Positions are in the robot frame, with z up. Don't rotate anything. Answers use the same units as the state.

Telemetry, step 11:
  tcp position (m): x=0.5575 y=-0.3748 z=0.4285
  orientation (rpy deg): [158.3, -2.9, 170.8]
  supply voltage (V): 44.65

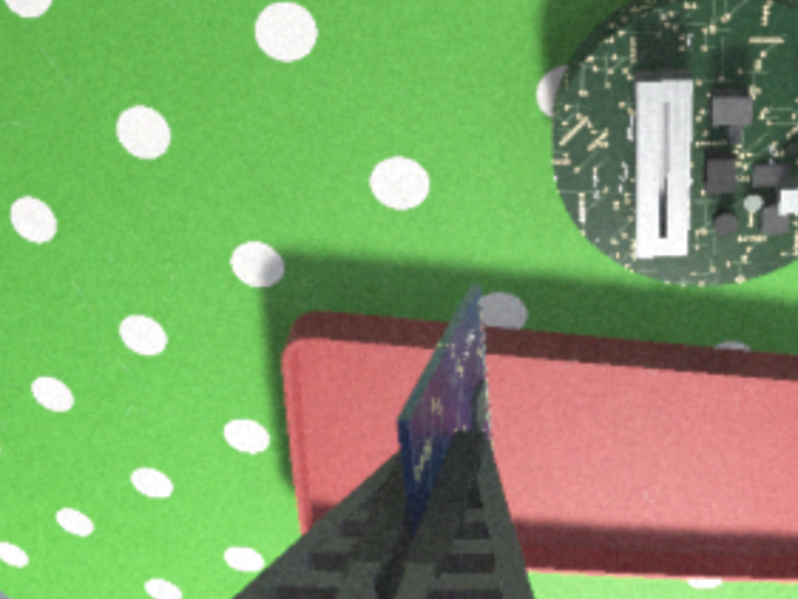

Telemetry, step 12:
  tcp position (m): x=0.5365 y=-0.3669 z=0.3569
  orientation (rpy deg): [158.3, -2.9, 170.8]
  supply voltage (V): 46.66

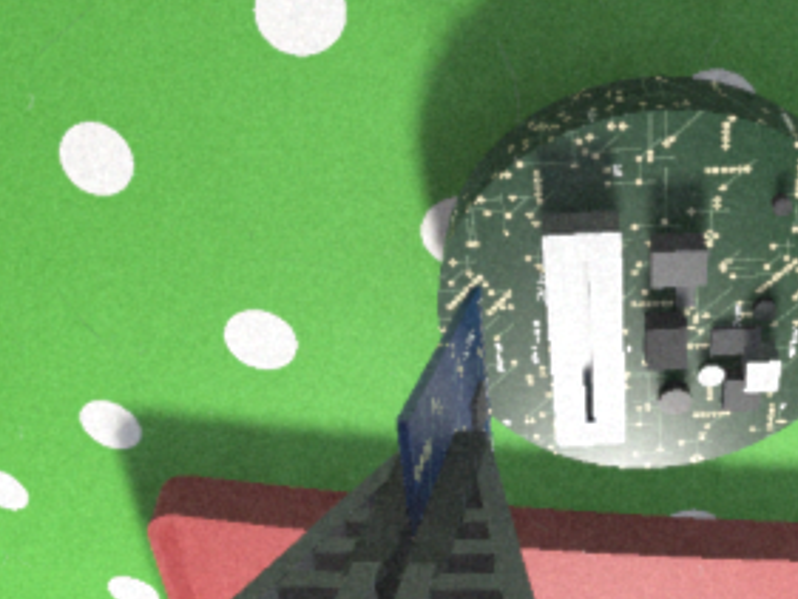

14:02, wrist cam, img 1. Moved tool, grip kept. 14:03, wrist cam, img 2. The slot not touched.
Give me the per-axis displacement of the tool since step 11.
x=-0.0210 y=0.0079 z=-0.0716
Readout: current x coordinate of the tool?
0.5365 m
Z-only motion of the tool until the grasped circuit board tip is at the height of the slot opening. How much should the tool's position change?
x=0.0000 y=0.0000 z=-0.0100
